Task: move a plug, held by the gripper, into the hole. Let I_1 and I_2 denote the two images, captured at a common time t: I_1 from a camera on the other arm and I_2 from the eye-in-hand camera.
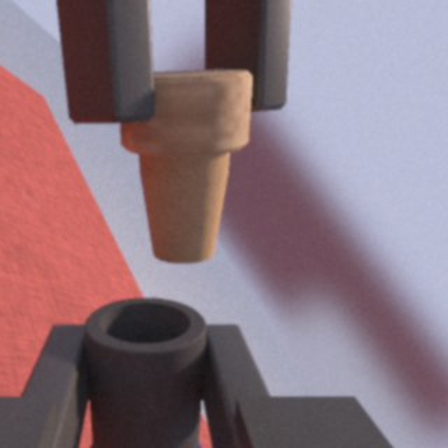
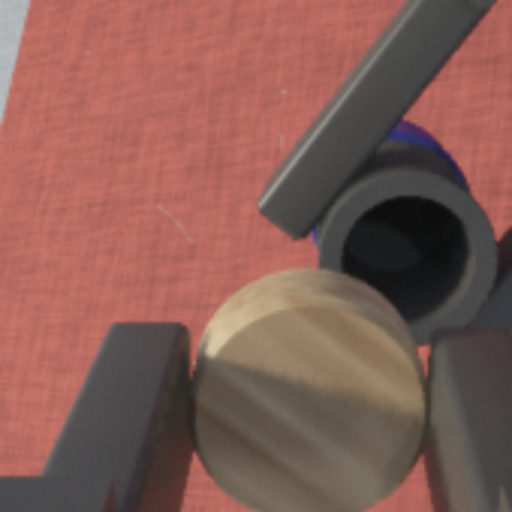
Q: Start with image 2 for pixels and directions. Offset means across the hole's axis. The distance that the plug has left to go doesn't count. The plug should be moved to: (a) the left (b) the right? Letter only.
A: b
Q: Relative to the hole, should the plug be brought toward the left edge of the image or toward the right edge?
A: It should be brought toward the right edge.
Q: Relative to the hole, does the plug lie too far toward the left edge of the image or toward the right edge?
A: It lies too far toward the left edge.
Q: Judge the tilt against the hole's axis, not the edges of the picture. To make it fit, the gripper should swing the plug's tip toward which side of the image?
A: Right
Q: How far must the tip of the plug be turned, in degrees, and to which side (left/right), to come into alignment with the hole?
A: 2 degrees, right
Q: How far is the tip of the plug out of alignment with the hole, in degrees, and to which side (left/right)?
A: 2 degrees, left
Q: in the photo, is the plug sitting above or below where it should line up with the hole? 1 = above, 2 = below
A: 2
